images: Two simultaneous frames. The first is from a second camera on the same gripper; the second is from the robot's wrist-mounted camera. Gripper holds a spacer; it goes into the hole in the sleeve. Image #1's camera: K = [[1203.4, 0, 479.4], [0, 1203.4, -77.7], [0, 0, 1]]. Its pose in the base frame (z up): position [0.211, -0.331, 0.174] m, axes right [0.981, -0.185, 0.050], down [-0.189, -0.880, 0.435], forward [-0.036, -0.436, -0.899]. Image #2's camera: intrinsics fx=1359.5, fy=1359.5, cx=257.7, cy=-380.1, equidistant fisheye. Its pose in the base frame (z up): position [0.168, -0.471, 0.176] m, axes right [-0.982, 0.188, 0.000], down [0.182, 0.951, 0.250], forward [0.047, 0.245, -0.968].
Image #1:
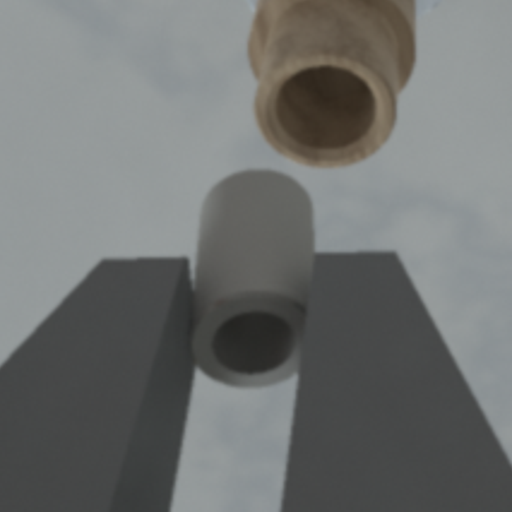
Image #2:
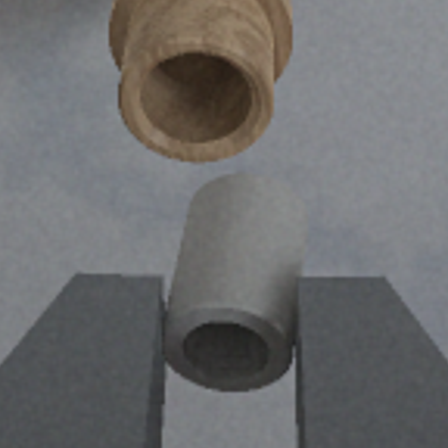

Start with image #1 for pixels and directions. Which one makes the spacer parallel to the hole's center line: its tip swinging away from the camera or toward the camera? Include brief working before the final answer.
If it were straight, the spacer would be seen about 40° from end-on
It's seen about 38° from end-on
Its rear end leans 40 - 38 = 2° toward the camera, so its tip points away from the camera
Final answer: toward

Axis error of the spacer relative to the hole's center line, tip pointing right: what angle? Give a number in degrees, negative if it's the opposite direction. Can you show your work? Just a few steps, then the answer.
Tip at (257, 214)
10 mm back along its center line: (255, 291)
If it were straight, that would be at (243, 293)
The difference has a component of 11.7 px right
At about 12.24 px/mm, that's 11.7 / 12.24 = 1.0 mm
Its rear end leans asin(1.0 / 10) = 6° that way, so its tip points left
Final answer: -6

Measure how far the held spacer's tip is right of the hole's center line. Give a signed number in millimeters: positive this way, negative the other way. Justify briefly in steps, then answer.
Tip at (257, 214), hole at (325, 113)
Gap along the axis ≈ 16.4 mm
Pushed straight in, it lands at (275, 110)
Its miss has a component of 49.5 px left
Scale that way ≈ 9.84 px/mm
Offset = 49.5 / 9.84 = 5.0 mm
Final answer: -5.0

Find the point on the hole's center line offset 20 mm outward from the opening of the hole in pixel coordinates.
(310, 244)

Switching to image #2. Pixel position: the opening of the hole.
(195, 104)

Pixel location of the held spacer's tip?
(248, 218)

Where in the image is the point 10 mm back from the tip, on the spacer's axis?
(234, 299)

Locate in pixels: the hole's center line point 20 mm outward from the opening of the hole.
(185, 241)

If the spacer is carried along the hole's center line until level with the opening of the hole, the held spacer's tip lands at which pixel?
(249, 109)
